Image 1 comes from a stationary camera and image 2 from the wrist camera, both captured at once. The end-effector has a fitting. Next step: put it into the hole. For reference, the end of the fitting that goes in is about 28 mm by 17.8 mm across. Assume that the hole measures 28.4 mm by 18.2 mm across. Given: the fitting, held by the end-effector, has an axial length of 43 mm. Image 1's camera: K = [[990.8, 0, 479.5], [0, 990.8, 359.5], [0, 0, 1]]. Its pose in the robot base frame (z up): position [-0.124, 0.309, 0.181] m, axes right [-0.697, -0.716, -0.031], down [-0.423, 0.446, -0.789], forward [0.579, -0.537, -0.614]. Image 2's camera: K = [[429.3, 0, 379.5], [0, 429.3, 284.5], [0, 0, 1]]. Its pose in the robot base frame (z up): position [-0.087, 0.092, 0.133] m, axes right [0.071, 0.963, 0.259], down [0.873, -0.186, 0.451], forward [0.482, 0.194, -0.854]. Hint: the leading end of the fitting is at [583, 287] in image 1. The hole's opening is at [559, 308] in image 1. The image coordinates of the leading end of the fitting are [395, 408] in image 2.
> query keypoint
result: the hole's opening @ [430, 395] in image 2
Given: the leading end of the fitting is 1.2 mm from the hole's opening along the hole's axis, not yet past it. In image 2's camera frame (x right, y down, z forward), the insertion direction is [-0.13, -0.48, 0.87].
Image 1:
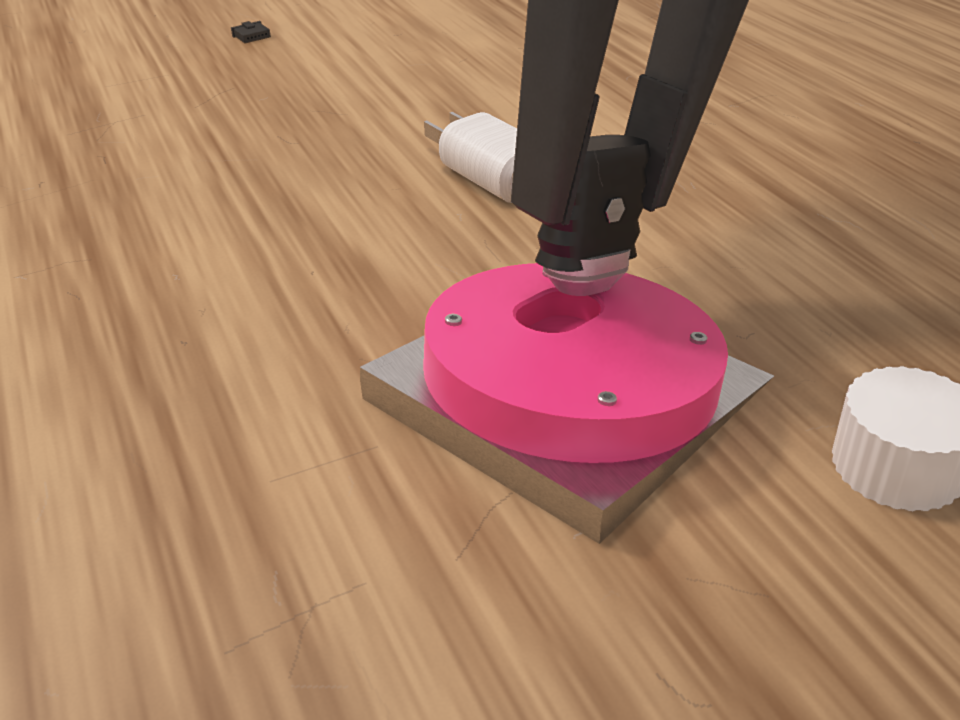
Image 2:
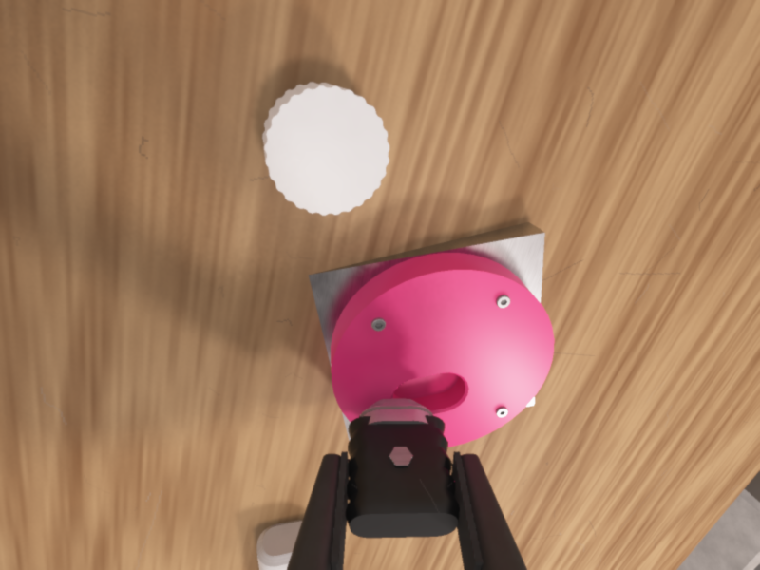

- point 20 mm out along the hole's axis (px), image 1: [566, 245]
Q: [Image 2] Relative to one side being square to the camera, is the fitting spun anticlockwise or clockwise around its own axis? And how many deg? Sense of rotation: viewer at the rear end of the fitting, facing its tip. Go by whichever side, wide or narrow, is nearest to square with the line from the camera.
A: 5° clockwise
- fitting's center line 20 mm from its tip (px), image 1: [591, 221]
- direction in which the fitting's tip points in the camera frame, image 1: [-0.06, 0.91, 0.40]
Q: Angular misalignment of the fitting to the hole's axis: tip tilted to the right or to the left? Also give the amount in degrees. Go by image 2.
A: 7° right
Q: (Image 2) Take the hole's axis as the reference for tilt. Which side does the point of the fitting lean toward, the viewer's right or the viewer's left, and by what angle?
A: The viewer's right, 7°
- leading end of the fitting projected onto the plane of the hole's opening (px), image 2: [394, 406]
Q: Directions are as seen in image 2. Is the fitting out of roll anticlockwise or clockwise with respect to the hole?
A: clockwise
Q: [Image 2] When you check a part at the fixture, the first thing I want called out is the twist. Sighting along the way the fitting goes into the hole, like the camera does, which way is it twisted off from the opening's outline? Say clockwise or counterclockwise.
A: clockwise
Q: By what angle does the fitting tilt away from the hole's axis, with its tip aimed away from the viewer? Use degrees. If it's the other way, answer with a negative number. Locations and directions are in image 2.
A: -5
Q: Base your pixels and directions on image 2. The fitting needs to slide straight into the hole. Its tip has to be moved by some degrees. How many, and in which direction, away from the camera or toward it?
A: 5 degrees, away from the camera.
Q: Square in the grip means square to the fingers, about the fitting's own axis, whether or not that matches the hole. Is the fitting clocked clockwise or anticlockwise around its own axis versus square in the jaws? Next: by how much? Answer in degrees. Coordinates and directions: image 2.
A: 1° clockwise
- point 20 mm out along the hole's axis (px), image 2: [443, 437]
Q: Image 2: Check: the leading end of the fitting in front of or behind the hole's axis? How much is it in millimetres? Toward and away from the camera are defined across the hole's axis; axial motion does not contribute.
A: 0.4 mm behind
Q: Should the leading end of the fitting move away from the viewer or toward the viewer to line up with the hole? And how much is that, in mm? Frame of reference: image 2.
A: 0.4 mm toward
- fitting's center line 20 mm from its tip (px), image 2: [398, 456]
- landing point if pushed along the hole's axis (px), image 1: [583, 291]
